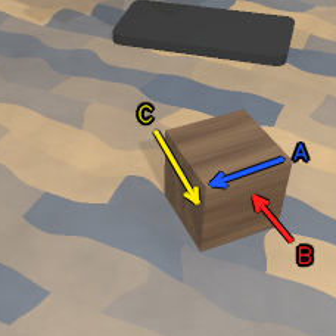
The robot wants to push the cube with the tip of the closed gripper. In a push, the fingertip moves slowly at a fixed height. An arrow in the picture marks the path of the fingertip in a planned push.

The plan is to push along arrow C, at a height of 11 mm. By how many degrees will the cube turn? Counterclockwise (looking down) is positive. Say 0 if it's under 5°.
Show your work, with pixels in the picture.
The push goes from (156, 132) to (196, 201).
In the picture, it goes mostly down.
The center of mass is at (222, 179). Projected to the push's height, it's at (220, 196).
The push's line passes left of the center of mass.
Pushing down, left of the center of mass, turns it counterclockwise.
Answer: 24
